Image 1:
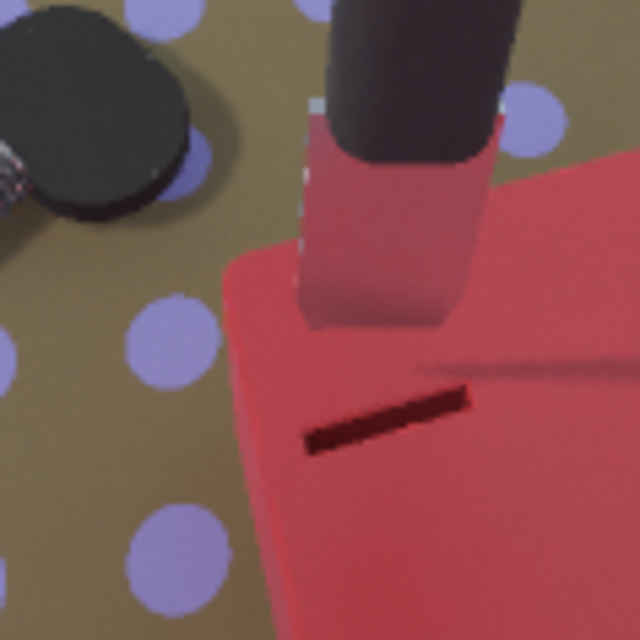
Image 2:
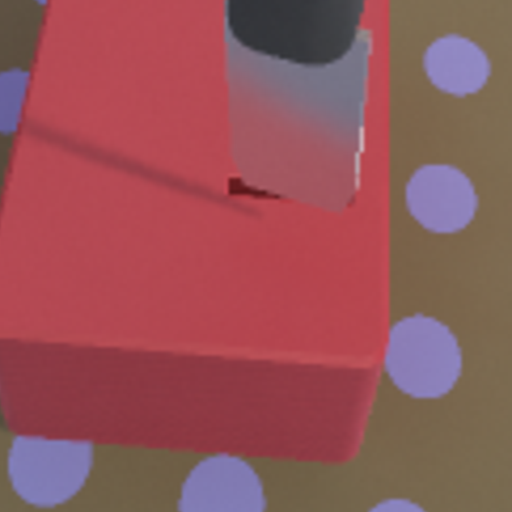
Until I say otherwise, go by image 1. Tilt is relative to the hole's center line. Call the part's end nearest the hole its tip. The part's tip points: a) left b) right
a
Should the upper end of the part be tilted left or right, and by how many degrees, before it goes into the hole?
Left, 3 degrees
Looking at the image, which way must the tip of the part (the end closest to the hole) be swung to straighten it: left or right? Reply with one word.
right
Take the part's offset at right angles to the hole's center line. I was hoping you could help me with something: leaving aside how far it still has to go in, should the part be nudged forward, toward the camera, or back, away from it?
forward
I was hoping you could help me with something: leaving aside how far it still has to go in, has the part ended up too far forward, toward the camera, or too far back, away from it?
back
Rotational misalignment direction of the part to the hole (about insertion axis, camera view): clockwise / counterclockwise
clockwise
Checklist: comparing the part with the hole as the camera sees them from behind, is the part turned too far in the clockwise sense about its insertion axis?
Yes
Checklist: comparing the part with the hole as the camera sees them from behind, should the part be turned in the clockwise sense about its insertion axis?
No
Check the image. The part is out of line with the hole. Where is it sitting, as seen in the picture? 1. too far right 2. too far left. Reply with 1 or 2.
2
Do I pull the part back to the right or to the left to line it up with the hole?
right
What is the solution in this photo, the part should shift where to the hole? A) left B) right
B
